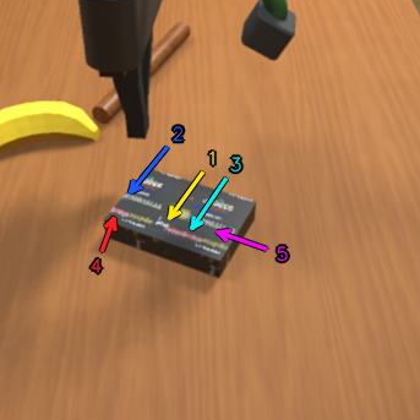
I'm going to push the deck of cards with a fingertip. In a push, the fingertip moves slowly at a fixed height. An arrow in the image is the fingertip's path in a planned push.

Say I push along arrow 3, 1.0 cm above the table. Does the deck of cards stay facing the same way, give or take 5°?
No.

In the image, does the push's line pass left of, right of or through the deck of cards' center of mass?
Right of it

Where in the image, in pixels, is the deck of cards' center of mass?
(180, 219)

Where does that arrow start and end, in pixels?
From (225, 179) to (192, 227)
